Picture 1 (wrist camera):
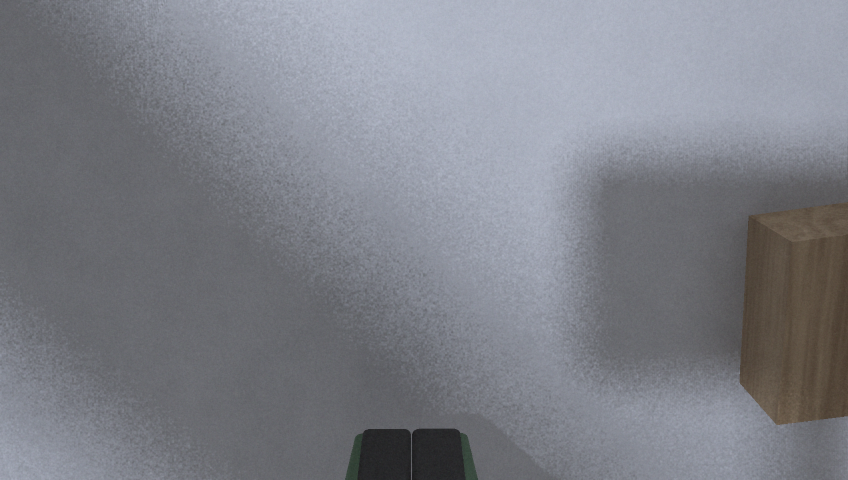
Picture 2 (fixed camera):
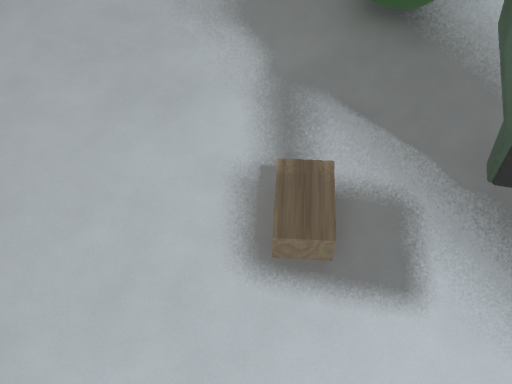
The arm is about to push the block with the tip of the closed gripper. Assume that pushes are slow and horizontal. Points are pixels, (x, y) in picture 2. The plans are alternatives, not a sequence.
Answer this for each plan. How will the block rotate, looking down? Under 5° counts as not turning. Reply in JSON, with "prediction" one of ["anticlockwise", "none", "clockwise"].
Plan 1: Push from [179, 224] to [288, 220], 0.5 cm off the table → {"prediction": "anticlockwise"}
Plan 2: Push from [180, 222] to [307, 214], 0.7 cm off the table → {"prediction": "anticlockwise"}
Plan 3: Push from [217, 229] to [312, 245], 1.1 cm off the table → {"prediction": "anticlockwise"}
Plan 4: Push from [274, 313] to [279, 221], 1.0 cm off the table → {"prediction": "clockwise"}
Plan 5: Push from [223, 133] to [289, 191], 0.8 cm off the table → {"prediction": "clockwise"}
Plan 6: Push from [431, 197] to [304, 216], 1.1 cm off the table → {"prediction": "clockwise"}
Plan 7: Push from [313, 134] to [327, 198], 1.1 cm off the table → {"prediction": "clockwise"}
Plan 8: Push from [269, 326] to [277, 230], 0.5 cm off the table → {"prediction": "clockwise"}
